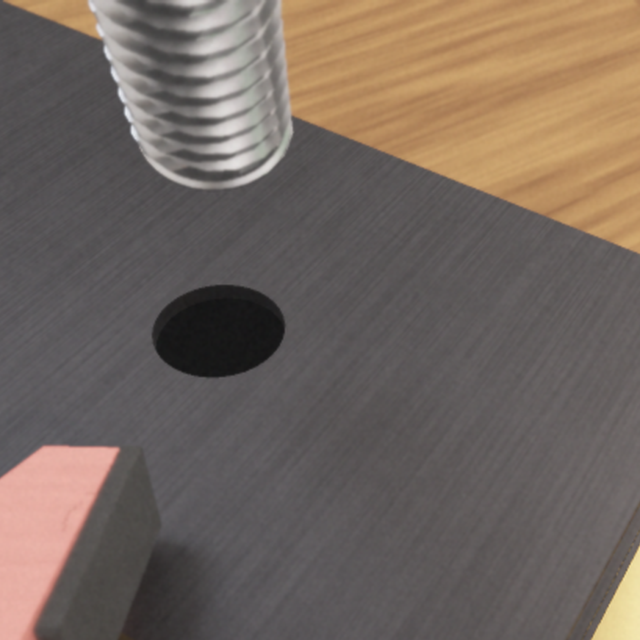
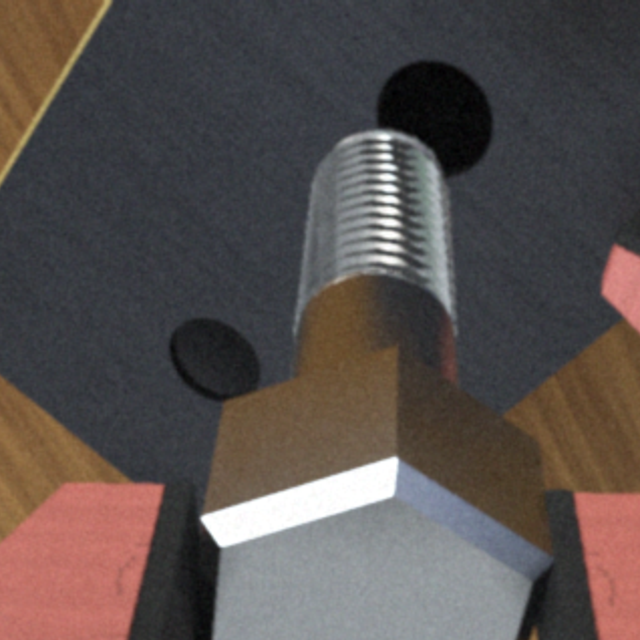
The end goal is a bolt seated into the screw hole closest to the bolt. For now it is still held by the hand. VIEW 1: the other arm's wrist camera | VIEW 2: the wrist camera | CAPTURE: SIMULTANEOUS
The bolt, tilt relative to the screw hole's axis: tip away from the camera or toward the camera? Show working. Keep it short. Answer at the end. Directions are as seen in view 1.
If it were straight, the bolt would be seen about 57° from end-on
It's seen about 39° from end-on
Its rear end leans 57 - 39 = 18° toward the camera, so its tip points away from the camera
Answer: away

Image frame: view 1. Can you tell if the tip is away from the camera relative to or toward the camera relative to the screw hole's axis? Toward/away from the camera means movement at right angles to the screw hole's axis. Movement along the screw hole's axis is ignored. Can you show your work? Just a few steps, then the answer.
View 1: tip at (214, 131), screw hole at (219, 329)
View 2: tip at (380, 190), screw hole at (433, 120)
Let g be the gap along the axis, d the offset away from view 1's camera, and s the offset to the right in view 1
s ≈ 3.7 mm
In view 1 it looks 19.9 mm out along the axis: 0.72 g + 0.7 d - 0.01 s = 19.9
In view 2 it looks -0.2 mm across the axis (right is positive): -0.77 d - 0.64 s = -0.2
Solving: g = 30.4 mm, d = -2.8 mm
Answer: toward

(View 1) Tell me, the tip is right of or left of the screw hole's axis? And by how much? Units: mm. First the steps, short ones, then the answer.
Tip at (214, 131), screw hole at (219, 329)
Gap along the axis ≈ 30.6 mm
Pushed straight in, it lands at (250, 339)
Its miss has a component of 29.0 px right
Scale that way ≈ 7.94 px/mm
Offset = 29.0 / 7.94 = 3.7 mm
Answer: right, 3.7 mm
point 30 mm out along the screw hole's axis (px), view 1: (176, 124)
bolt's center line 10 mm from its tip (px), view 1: (199, 59)
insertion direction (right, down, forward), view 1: [-0.07, 0.61, 0.79]
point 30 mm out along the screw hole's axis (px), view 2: (363, 216)
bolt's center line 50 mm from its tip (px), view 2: (372, 448)
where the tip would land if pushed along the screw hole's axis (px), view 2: (450, 95)

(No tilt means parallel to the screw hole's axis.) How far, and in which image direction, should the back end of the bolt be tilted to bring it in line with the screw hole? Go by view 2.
17° to the left

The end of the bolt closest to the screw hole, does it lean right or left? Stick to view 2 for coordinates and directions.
It leans left.

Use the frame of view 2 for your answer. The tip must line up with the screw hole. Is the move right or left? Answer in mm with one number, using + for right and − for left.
-2.3

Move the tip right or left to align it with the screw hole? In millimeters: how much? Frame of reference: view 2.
left, 2.3 mm
